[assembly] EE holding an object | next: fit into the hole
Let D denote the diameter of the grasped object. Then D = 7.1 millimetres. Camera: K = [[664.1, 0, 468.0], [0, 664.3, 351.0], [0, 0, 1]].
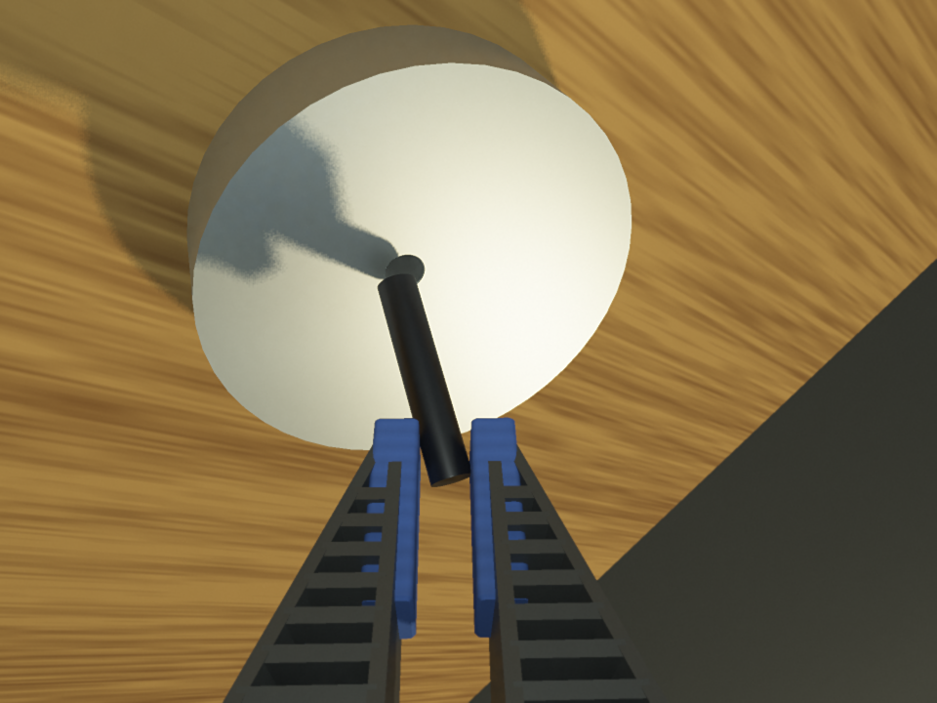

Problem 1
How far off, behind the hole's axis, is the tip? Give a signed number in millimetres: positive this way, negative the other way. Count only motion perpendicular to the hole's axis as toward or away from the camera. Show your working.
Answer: Tip at (396, 283), hole at (404, 272)
Gap along the axis ≈ 3.7 mm
Pushed straight in, it lands at (391, 272)
Its miss has a component of 6.0 px toward the viewer
Scale that way ≈ 4.42 px/mm
Offset = 6.0 / 4.42 = 1.4 mm
=> -1.4

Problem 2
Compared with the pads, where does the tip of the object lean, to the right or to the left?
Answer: left

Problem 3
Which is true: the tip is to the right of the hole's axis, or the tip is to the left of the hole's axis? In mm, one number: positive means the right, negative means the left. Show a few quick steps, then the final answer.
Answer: Tip at (396, 283), hole at (404, 272)
Gap along the axis ≈ 3.7 mm
Pushed straight in, it lands at (391, 272)
Its miss has a component of 12.2 px to the left
Scale that way ≈ 5.46 px/mm
Offset = 12.2 / 5.46 = 2.2 mm
=> -2.2

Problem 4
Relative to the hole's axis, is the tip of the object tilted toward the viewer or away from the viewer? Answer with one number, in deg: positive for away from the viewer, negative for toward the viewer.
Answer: -26
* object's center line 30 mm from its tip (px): (441, 443)
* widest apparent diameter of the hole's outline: 40 px
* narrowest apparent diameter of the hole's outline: 32 px
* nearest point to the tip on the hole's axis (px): (410, 283)
